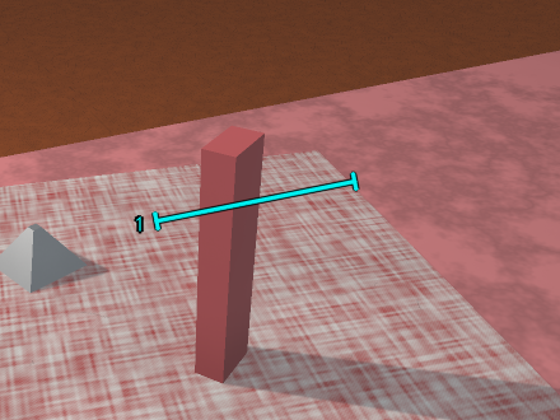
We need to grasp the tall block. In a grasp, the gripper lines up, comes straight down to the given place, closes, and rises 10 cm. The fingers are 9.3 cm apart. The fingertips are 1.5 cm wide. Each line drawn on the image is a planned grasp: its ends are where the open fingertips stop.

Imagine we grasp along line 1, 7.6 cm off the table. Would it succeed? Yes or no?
No
